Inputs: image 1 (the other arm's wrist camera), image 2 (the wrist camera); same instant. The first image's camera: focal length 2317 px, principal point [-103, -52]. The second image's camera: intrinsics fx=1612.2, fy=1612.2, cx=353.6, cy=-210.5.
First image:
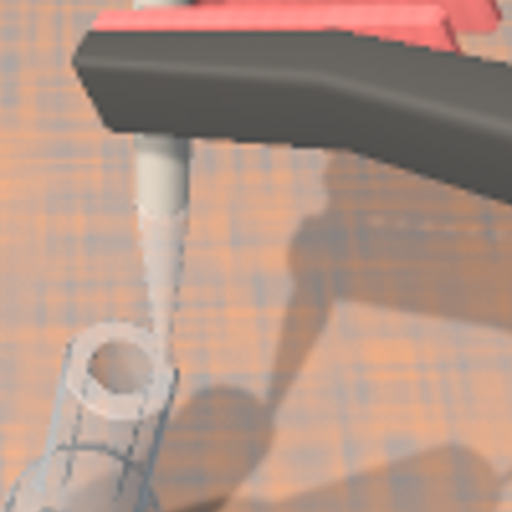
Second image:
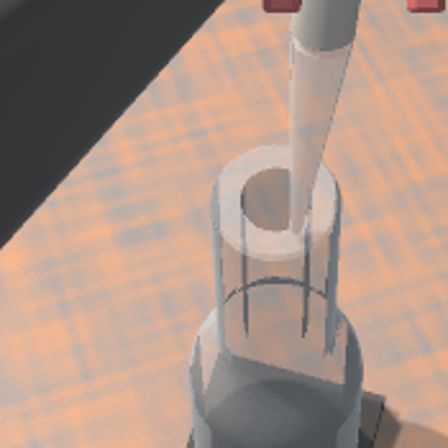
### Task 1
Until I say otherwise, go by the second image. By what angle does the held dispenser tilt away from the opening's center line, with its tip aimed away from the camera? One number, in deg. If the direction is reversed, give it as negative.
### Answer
-11
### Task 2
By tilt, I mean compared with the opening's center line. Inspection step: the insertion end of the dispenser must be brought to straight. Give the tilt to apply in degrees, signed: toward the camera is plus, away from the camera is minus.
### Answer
-11°
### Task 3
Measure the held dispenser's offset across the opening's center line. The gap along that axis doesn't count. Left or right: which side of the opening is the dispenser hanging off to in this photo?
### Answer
right
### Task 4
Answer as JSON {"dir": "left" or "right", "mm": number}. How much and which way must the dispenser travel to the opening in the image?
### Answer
{"dir": "left", "mm": 1.8}
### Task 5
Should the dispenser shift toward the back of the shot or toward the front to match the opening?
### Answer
Toward the back
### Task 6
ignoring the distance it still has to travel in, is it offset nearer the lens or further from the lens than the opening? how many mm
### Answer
nearer the lens, 3.9 mm
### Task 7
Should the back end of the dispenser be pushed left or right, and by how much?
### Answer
Left, 5°
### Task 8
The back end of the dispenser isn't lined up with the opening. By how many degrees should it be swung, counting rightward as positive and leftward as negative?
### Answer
-5°
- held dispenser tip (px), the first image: [163, 361]
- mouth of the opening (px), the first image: [121, 367]
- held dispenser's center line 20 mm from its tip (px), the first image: [162, 228]
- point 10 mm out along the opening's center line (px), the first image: [133, 314]
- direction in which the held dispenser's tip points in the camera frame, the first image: [0.08, 0.77, 0.63]
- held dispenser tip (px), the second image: [295, 229]
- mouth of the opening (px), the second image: [276, 199]
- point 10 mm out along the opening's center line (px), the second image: [276, 139]
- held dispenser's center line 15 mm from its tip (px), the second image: [311, 111]
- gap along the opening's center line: 1.3 mm
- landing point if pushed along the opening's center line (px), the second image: [295, 237]
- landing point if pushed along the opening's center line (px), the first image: [162, 368]
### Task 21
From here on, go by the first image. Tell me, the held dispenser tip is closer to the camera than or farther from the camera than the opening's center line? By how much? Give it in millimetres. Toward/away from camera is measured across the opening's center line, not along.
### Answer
1.3 mm farther
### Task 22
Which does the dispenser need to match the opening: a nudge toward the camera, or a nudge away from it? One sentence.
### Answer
It needs a nudge toward the camera.
